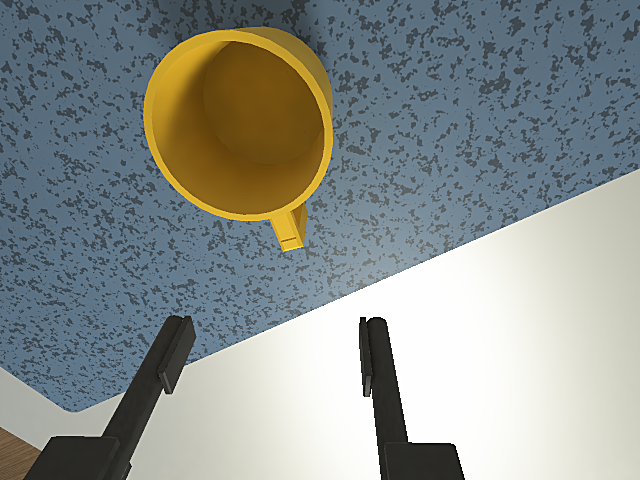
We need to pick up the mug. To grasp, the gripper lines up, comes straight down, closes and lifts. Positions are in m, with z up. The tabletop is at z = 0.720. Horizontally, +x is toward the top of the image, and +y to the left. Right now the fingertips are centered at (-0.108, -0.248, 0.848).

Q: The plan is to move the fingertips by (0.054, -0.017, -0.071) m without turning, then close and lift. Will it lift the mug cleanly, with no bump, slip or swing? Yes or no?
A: Yes

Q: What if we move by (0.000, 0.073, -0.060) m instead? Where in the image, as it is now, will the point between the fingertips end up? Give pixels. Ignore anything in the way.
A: (154, 243)

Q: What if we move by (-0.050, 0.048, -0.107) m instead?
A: (232, 269)
